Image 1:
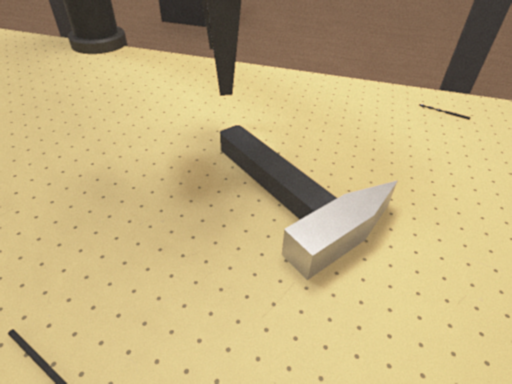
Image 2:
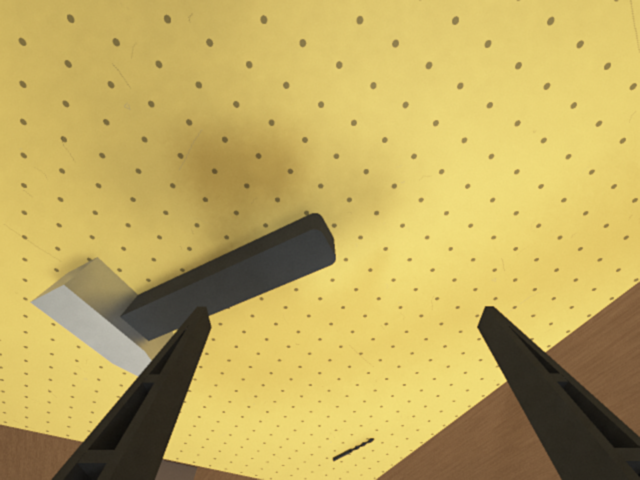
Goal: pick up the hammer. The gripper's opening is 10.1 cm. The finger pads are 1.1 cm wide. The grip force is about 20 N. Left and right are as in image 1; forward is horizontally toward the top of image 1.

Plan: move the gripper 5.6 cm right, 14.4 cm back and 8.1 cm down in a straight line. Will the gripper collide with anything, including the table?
Yes
